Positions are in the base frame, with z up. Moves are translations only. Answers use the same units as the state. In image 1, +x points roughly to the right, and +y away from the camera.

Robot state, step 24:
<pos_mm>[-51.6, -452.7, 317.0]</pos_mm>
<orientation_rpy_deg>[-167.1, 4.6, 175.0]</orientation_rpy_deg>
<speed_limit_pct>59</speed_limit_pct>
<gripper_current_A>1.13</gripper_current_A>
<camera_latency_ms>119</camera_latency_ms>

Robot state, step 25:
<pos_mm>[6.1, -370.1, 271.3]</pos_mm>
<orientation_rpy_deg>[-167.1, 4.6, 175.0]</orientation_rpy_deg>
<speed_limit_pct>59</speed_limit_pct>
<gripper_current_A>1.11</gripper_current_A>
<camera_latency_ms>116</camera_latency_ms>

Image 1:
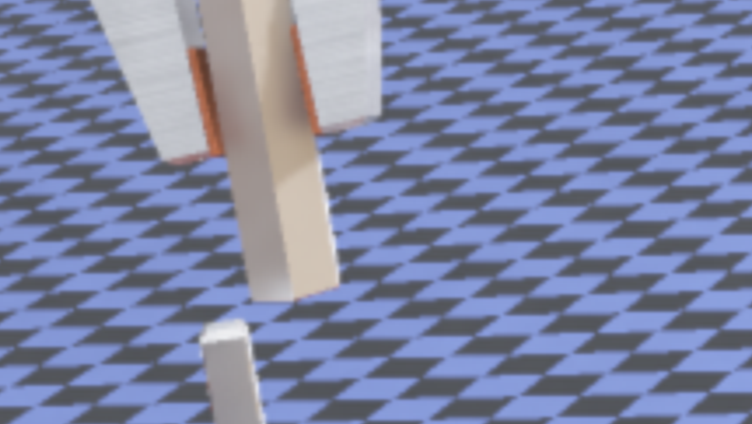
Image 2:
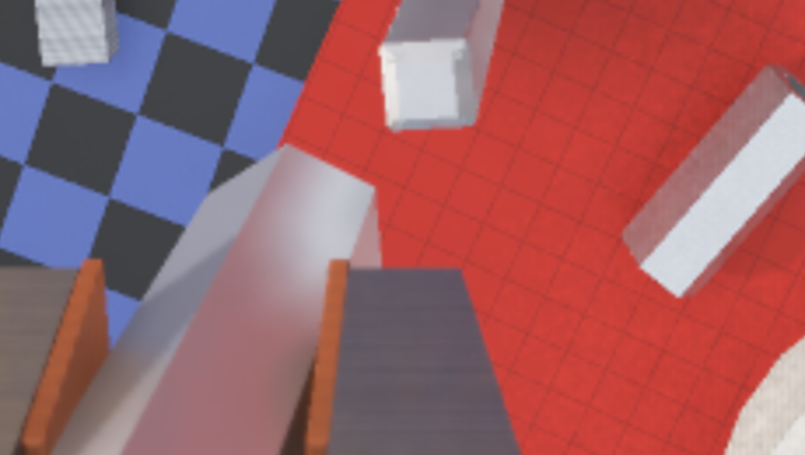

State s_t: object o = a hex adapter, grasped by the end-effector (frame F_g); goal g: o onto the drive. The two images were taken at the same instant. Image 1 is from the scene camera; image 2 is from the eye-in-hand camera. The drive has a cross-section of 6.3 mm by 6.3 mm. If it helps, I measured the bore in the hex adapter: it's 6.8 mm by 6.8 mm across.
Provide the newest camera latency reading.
116 ms

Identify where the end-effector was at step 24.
[-51.6, -452.7, 317.0]

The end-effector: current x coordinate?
6.1 mm
